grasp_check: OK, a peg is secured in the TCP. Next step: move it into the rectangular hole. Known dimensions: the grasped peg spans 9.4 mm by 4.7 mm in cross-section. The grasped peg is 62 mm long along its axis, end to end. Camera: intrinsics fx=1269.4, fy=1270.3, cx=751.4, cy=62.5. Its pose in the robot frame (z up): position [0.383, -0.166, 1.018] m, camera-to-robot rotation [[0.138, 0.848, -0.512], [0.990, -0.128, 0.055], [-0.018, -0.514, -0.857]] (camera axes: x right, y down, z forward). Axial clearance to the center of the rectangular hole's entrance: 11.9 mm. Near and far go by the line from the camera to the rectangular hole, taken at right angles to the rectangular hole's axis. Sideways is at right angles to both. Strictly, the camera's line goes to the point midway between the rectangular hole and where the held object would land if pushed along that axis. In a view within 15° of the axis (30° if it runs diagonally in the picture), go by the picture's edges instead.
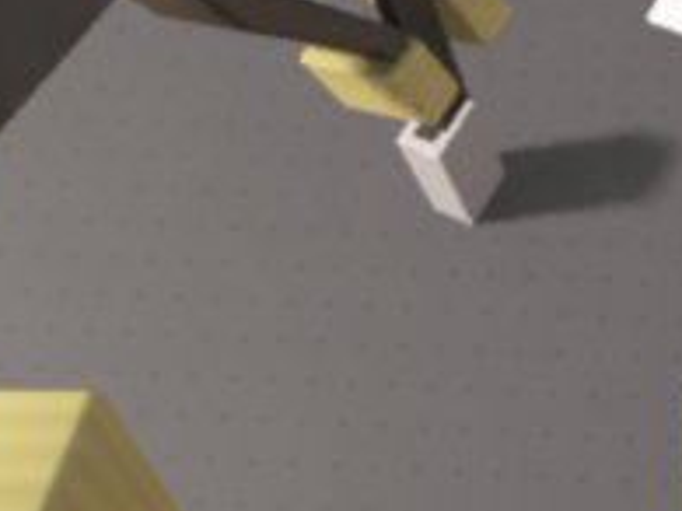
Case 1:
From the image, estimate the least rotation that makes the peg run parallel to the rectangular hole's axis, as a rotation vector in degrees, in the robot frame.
[2, -2, 0]
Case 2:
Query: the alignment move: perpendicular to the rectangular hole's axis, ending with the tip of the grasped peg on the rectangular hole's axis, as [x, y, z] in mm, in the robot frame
[-5.4, -5.6, 0.0]
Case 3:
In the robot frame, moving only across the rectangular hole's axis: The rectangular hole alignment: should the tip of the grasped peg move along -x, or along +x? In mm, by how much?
-x, 5.4 mm
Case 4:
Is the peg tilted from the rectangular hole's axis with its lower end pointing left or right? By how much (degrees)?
Left, 1.3°
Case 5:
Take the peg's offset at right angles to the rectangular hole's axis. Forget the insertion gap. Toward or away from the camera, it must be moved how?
Away from the camera
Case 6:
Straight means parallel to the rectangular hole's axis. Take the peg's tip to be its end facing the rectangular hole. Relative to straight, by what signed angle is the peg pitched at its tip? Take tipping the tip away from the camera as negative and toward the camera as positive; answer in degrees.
-2.4°
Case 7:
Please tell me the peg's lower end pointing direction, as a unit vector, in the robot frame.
[-0.03, -0.04, -1.00]
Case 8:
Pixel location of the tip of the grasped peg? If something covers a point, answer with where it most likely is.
(449, 112)
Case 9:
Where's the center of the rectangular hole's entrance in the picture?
(436, 120)
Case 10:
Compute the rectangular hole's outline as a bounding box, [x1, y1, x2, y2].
[412, 97, 459, 144]
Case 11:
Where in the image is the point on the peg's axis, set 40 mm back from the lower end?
(410, 15)
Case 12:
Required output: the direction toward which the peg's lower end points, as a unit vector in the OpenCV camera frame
[-0.02, 0.49, 0.87]
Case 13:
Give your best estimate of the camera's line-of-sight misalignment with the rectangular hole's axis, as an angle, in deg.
31.9°
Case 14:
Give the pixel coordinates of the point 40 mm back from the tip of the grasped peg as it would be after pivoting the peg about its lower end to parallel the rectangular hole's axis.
(402, 10)
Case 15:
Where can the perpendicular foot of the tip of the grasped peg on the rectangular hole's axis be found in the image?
(423, 94)
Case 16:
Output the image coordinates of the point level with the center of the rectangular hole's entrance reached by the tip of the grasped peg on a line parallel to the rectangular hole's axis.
(461, 138)
